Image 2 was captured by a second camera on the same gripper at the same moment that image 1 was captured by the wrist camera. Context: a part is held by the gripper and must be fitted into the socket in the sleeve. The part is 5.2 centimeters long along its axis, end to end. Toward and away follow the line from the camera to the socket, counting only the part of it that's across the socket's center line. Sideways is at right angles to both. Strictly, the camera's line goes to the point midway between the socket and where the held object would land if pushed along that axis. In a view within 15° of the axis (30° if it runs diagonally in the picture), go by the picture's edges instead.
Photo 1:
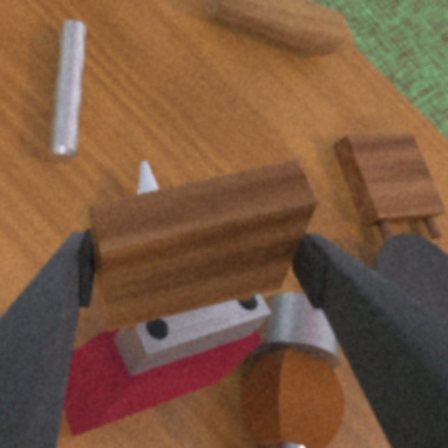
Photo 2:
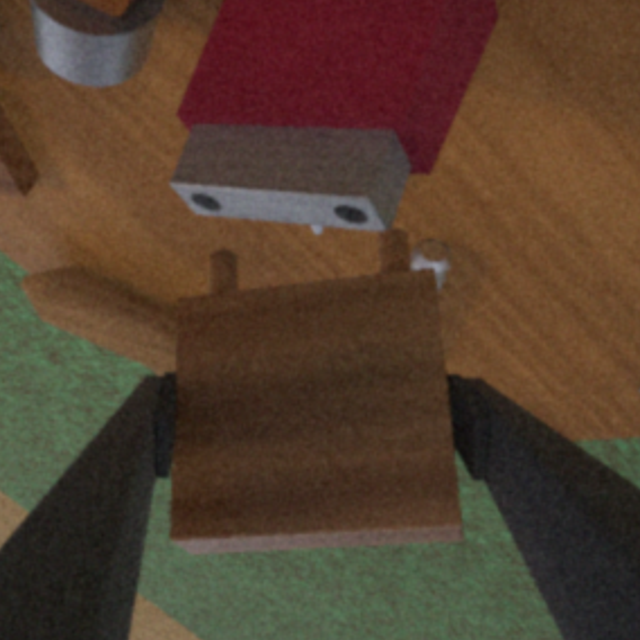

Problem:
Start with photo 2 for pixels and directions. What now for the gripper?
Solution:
Swing the part's tail end 18° left and 9° farther from the camera, pivoting on its leading end. Turn it 10° counterclockwise, as seen from its tail end. Shift the part 7.4 mm left and 3.1 mm farther from the camera. Then push it straight in.
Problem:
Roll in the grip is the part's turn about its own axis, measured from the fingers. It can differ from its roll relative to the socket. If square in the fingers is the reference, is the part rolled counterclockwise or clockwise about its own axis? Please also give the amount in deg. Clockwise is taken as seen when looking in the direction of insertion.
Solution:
15° counterclockwise
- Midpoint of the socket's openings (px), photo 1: (204, 313)
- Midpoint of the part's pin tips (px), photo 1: (186, 306)
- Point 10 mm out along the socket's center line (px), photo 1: (219, 295)
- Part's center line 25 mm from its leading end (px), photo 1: (193, 263)
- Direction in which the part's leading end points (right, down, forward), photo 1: [0.00, 0.54, 0.84]
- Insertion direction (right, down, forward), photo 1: [-0.32, 0.61, 0.73]
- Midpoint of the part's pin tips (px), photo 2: (306, 244)
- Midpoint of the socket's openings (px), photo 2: (275, 208)
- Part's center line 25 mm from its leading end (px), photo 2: (310, 376)
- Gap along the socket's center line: 6.0 mm
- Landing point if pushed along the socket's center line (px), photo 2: (316, 214)
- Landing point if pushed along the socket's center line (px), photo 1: (178, 317)
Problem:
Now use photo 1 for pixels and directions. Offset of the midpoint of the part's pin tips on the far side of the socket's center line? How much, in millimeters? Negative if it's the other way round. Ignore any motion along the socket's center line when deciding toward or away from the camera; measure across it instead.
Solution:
-6.5
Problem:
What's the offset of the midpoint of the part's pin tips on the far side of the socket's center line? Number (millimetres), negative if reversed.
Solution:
-6.5
